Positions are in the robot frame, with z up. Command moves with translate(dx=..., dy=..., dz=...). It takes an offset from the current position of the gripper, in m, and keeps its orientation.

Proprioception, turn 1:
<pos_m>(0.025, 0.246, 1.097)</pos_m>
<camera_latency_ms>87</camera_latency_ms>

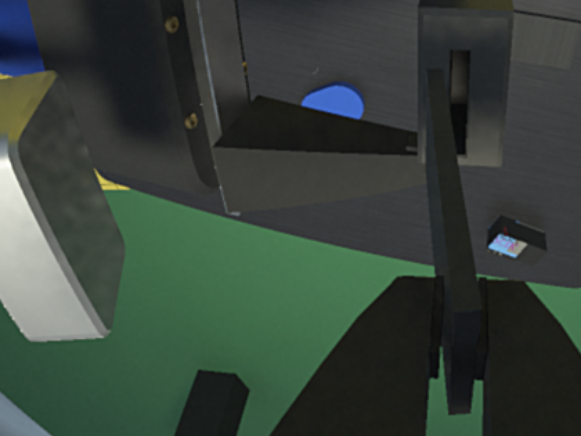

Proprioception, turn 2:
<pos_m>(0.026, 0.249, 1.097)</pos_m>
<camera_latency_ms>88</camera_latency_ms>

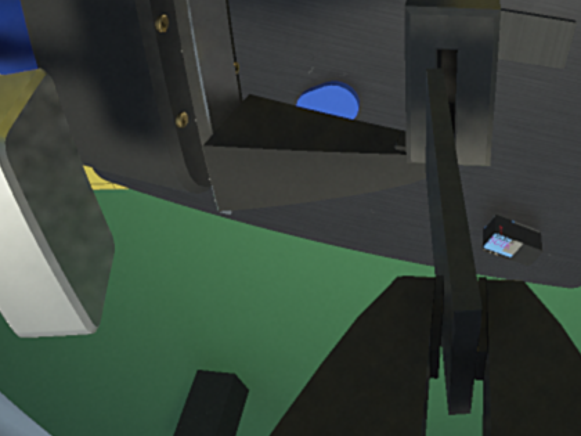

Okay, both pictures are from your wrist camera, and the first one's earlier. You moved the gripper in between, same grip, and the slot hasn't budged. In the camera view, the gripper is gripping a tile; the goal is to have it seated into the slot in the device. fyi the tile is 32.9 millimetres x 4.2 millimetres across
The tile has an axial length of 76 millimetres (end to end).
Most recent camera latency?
88 ms

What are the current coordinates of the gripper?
(0.026, 0.249, 1.097)

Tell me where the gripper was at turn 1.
(0.025, 0.246, 1.097)
